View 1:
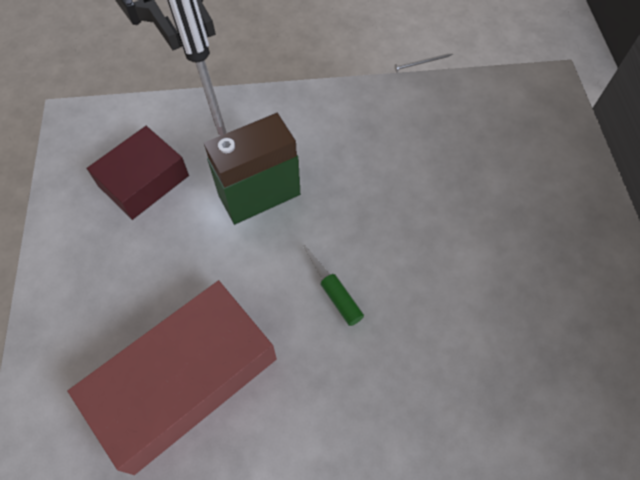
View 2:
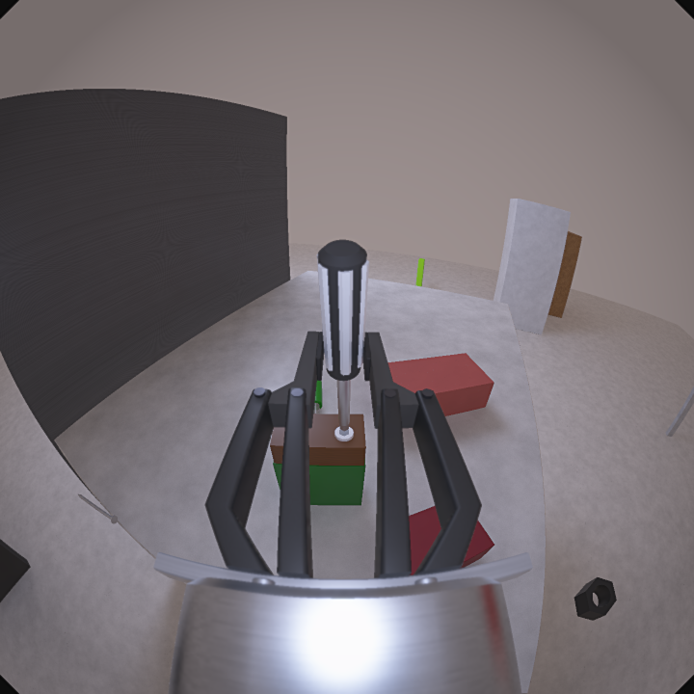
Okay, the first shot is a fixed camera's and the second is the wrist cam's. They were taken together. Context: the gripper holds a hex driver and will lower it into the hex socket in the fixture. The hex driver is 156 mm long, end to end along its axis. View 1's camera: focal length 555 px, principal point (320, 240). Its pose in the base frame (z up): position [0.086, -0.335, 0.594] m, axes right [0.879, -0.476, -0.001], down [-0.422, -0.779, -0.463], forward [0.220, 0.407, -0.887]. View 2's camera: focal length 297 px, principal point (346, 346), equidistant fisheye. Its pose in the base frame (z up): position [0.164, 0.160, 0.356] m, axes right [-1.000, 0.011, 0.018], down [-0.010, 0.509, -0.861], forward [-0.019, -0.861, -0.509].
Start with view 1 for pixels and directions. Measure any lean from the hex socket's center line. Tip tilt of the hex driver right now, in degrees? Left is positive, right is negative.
-3°
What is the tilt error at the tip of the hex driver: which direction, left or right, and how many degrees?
Right, 3°
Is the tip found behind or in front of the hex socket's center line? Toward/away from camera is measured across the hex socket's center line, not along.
behind
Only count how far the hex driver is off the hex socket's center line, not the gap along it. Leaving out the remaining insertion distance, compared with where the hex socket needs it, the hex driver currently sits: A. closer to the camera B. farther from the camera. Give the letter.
B
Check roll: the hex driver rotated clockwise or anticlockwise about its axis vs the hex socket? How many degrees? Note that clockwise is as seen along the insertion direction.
Can't tell exactly from this view: somewhere between 7° clockwise and 25° anticlockwise. A closer look or another angle would help.
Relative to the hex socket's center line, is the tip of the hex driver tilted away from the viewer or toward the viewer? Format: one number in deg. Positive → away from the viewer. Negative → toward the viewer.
-18
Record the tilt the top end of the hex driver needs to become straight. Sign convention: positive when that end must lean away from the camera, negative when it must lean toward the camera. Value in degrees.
-18°
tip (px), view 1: (222, 133)
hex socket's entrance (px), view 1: (226, 144)
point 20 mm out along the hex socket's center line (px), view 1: (222, 131)
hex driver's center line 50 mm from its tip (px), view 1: (207, 85)
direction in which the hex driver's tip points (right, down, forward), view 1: [0.13, 0.69, 0.72]
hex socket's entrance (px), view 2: (344, 432)
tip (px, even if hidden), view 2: (344, 427)
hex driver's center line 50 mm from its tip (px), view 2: (343, 393)
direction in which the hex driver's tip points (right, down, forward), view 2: [0.00, 0.66, 0.75]
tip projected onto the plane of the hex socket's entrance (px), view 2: (344, 436)
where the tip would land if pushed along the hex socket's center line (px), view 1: (224, 140)
